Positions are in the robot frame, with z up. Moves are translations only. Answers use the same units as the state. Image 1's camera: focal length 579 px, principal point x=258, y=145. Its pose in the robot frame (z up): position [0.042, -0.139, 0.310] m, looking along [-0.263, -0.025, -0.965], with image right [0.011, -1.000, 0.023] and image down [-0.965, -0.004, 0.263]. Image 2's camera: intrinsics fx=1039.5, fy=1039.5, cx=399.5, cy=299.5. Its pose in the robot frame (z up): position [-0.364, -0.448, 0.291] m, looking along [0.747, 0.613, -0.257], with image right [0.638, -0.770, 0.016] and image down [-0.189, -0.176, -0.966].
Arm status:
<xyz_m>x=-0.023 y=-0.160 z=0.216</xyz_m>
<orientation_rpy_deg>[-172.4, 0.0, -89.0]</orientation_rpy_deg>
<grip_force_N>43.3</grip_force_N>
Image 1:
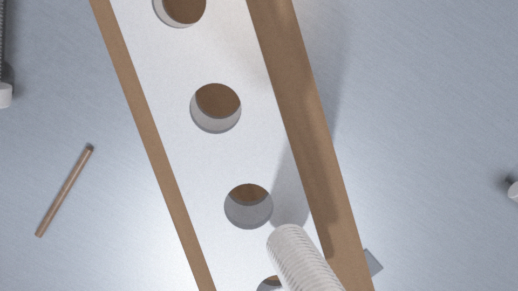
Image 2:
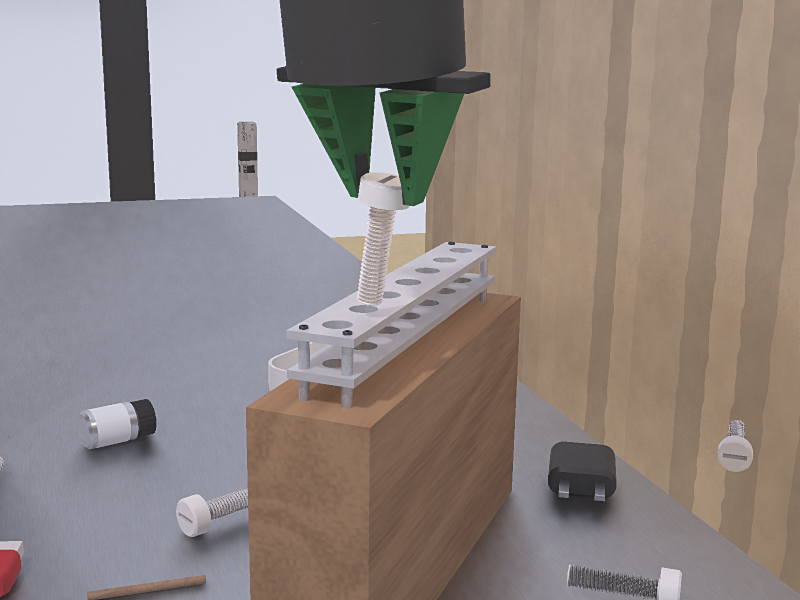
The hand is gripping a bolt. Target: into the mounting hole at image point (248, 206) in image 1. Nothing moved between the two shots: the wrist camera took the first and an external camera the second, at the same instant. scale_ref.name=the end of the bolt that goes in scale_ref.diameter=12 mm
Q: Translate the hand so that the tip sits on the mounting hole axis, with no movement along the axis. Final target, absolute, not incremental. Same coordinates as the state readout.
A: x=-0.015 y=-0.150 z=0.216
